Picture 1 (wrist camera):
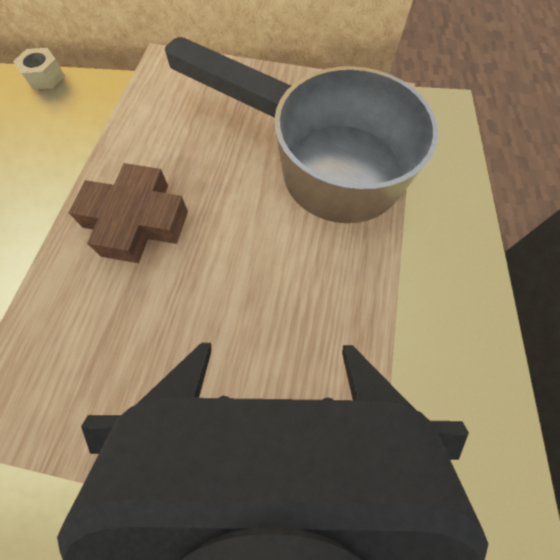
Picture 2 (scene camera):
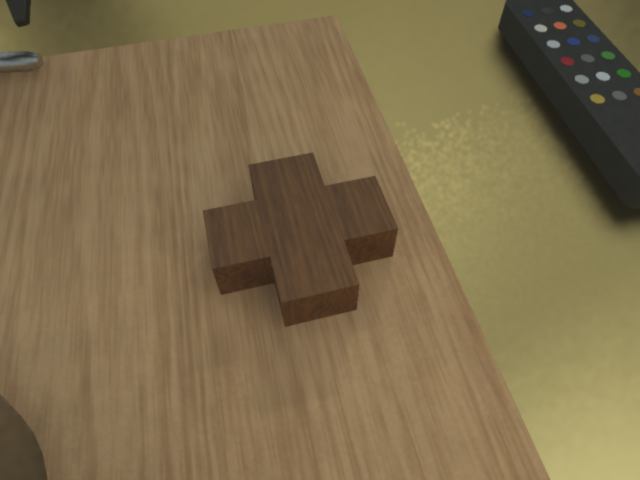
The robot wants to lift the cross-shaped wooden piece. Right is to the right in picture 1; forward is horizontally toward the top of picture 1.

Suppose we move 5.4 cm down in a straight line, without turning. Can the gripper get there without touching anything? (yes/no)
yes
